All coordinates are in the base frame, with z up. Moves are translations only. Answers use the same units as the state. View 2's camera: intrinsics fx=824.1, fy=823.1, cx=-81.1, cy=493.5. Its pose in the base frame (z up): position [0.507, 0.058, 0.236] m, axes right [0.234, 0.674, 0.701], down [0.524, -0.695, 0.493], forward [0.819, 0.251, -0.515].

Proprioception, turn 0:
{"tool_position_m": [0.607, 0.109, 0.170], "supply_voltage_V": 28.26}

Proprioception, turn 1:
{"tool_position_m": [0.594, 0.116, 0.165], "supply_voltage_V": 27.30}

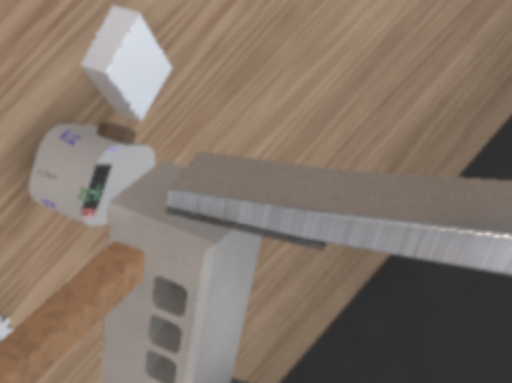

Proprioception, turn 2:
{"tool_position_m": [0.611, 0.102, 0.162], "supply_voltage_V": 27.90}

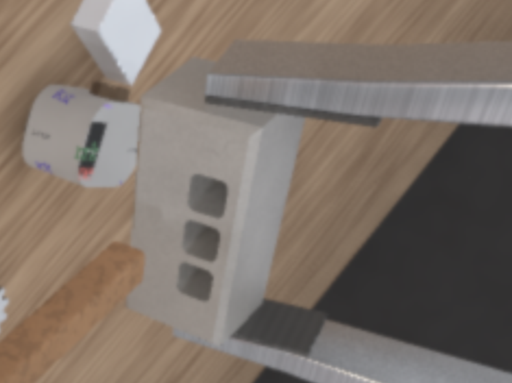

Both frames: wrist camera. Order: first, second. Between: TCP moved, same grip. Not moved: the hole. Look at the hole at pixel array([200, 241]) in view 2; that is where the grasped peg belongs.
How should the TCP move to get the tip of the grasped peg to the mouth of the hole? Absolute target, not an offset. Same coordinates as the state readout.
[0.627, 0.128, 0.161]
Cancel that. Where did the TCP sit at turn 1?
[0.594, 0.116, 0.165]
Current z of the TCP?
0.162 m
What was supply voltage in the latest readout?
27.90 V
